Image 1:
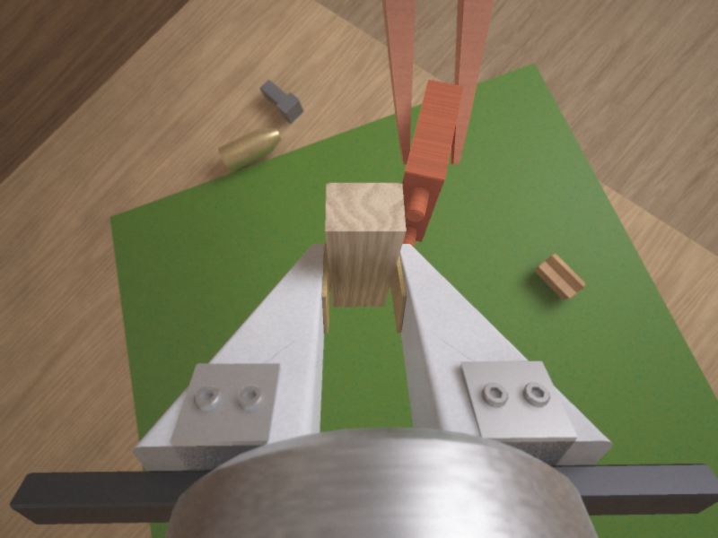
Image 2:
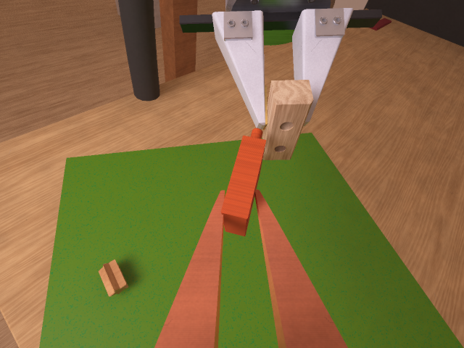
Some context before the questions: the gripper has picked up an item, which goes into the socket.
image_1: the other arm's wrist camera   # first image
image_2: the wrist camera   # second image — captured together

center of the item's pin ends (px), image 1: x=408, y=235
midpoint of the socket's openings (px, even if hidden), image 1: x=360, y=236
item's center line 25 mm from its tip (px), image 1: x=421, y=180
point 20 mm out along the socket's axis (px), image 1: x=359, y=188
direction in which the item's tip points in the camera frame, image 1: [-0.25, 0.87, -0.43]
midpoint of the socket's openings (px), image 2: x=283, y=138
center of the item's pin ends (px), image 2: x=256, y=142
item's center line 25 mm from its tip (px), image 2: x=247, y=176
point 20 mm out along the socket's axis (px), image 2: x=286, y=166
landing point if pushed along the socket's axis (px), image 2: x=256, y=140
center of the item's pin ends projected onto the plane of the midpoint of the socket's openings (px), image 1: x=408, y=238
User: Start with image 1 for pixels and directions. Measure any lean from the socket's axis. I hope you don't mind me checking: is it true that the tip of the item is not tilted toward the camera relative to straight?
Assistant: No
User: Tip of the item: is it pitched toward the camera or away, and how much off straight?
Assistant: Toward, 3°
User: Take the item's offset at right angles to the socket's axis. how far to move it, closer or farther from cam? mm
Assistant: closer, 4 mm
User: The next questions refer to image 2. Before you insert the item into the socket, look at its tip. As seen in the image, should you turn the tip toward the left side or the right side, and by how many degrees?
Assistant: The left side, 15 degrees
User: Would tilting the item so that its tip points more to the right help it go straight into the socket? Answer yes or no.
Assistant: no
